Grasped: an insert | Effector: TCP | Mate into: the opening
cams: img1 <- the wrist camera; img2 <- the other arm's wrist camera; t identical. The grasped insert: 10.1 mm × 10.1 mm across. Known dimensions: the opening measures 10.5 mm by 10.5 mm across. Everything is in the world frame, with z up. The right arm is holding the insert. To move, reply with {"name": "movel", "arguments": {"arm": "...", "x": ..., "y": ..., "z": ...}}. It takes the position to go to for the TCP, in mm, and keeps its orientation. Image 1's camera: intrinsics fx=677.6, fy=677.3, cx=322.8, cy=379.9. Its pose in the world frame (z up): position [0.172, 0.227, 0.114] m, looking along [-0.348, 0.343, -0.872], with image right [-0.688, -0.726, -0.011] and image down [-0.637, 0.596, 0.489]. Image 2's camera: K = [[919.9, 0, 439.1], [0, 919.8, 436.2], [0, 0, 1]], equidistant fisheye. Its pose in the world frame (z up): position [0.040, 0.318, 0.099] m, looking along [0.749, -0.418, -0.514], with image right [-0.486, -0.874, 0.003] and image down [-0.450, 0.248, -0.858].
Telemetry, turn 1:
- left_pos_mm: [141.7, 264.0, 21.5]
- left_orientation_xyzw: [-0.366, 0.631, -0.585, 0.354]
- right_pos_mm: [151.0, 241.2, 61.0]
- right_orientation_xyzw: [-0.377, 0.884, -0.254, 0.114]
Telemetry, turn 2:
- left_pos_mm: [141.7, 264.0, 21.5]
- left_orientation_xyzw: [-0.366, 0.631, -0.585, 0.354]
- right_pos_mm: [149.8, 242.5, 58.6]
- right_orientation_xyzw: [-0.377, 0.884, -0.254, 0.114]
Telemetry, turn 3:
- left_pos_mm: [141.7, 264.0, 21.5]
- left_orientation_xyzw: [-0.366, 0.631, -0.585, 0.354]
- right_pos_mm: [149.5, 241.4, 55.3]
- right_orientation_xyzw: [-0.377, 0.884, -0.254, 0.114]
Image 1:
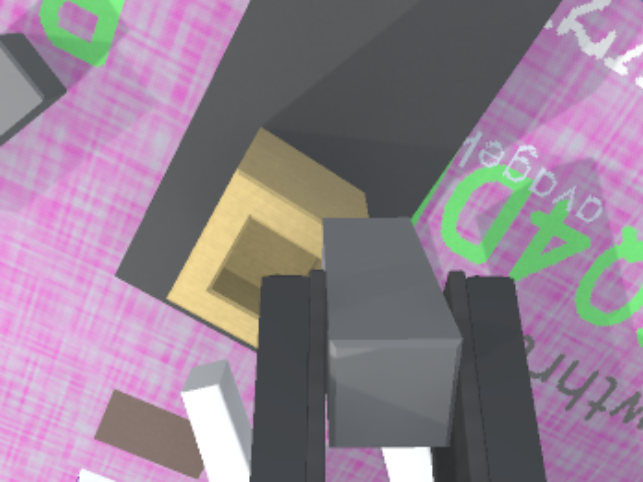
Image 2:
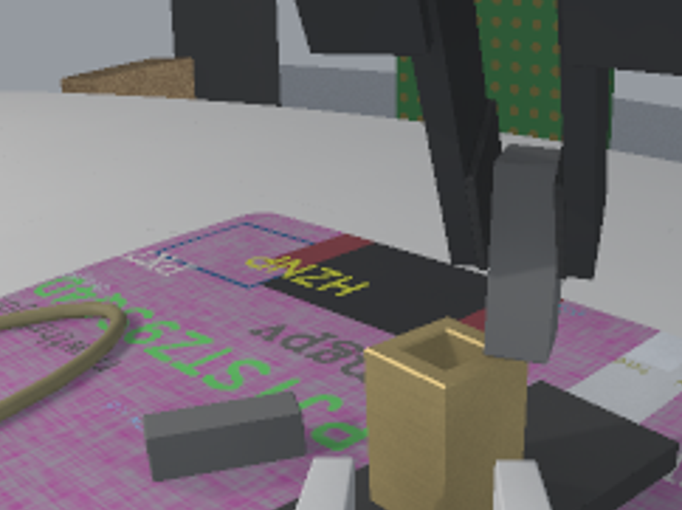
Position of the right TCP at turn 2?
[149.8, 242.5, 58.6]

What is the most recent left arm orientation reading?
[-0.366, 0.631, -0.585, 0.354]

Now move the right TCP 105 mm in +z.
{"name": "movel", "arguments": {"arm": "right", "x": 149.5, "y": 241.4, "z": 160.3}}
